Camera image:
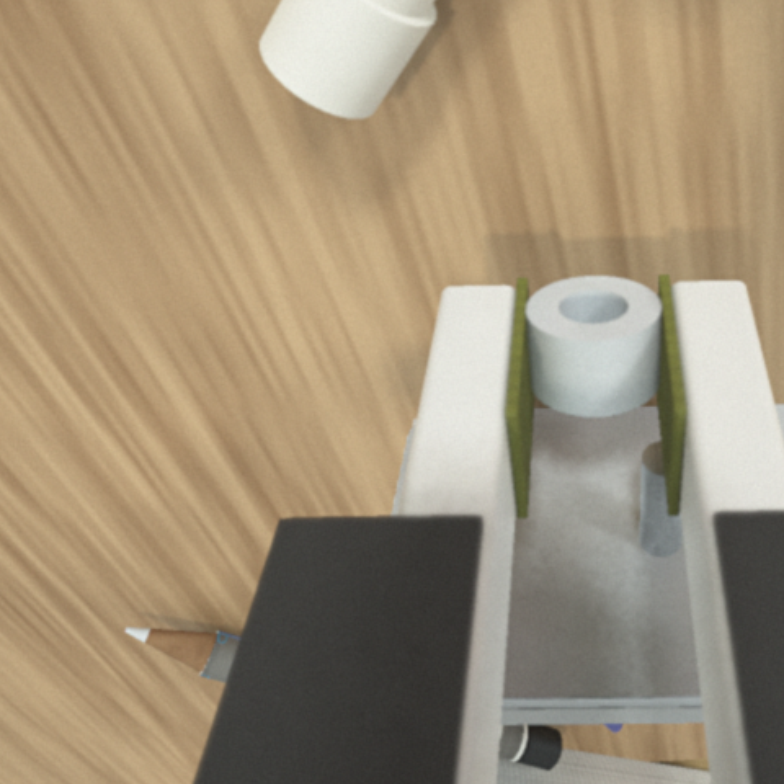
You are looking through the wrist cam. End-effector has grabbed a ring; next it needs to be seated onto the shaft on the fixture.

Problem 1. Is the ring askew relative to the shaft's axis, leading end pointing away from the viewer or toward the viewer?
toward

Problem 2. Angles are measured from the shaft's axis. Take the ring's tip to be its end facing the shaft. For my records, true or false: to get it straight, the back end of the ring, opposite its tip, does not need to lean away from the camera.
True

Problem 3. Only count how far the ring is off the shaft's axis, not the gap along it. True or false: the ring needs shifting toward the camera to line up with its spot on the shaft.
True

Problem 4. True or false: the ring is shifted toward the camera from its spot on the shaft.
False

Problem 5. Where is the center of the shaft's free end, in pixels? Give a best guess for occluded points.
[665, 458]

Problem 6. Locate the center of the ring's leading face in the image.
[595, 380]

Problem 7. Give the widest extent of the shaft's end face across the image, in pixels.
47

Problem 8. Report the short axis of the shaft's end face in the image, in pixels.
35

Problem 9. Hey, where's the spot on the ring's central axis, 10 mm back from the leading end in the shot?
[593, 317]

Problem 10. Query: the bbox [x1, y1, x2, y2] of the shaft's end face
[641, 440, 688, 476]

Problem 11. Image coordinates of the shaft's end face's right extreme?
[688, 458]

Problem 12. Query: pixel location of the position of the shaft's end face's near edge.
[665, 476]

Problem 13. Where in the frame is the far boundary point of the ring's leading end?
[598, 347]

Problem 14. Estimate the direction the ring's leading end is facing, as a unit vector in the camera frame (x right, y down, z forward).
[0.03, 0.87, 0.49]

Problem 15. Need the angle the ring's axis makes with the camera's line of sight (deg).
56

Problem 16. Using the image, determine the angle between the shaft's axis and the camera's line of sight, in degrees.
41

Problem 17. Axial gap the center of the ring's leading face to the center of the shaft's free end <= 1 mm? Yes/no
no

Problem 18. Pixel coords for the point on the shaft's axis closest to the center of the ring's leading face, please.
[668, 395]

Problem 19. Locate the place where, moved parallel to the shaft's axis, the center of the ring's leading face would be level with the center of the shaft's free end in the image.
[596, 442]

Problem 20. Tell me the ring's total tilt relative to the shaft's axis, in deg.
10
